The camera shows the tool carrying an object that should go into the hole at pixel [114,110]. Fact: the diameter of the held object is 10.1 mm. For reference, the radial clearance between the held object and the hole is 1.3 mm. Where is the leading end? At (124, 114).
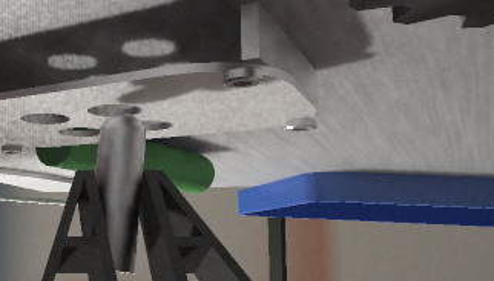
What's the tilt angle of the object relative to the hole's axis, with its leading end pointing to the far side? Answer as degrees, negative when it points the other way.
1.4

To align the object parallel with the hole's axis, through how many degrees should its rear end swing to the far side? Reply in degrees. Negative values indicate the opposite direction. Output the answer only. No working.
1.4

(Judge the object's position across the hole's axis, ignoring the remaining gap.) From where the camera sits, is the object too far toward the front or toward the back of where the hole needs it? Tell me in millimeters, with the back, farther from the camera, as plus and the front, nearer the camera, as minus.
-7.0 mm

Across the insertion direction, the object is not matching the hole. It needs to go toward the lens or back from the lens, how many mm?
Back from the lens, 7.0 mm.
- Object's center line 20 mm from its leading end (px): (116, 202)
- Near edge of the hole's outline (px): (114, 104)
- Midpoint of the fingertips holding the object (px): (114, 182)
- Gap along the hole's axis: 2.5 mm
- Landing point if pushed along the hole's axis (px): (124, 103)
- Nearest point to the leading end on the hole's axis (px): (114, 121)
